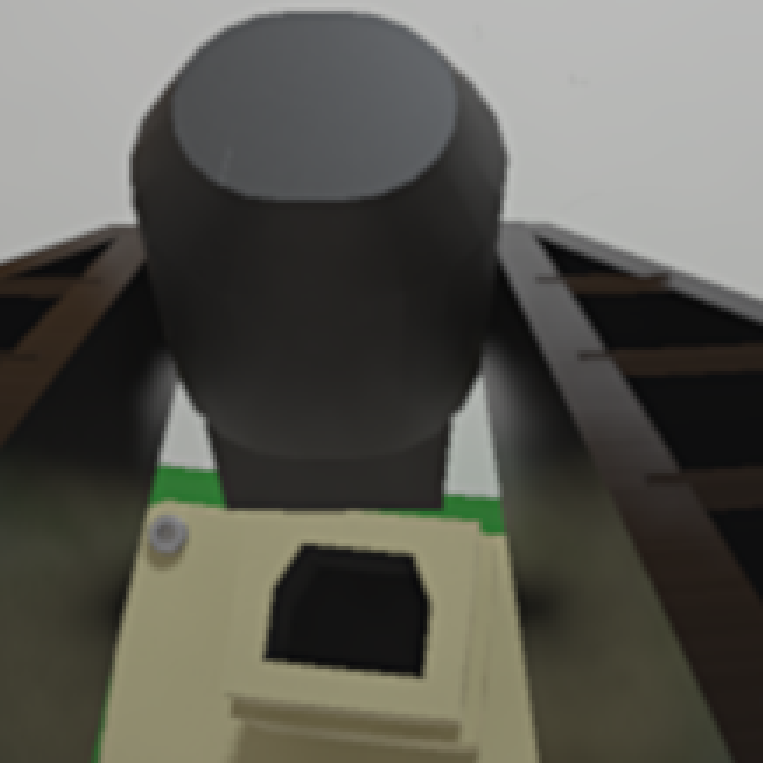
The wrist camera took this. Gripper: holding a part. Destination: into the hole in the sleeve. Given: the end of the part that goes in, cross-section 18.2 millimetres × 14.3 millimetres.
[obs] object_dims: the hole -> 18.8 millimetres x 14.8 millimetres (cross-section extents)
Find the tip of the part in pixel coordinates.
[335, 436]
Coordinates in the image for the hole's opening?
[350, 608]
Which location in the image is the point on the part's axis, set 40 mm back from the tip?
[318, 171]
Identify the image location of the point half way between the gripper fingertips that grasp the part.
[328, 302]
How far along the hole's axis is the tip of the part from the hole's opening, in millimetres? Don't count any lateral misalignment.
Can't tell exactly when looking along the axis: roughly 41 to 59 mm. A side view would help.
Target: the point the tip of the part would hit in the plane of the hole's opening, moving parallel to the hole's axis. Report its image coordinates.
[377, 535]
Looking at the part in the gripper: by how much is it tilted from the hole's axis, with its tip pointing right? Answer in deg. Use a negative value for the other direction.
-4
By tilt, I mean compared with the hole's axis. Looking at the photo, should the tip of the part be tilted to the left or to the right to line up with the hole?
To the right.
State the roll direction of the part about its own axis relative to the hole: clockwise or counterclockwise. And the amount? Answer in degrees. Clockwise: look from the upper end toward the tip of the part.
counterclockwise, 7 deg
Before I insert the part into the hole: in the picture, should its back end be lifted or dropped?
Dropped
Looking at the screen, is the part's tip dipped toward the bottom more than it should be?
Yes
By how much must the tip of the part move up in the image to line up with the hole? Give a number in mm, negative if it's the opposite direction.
-8.8
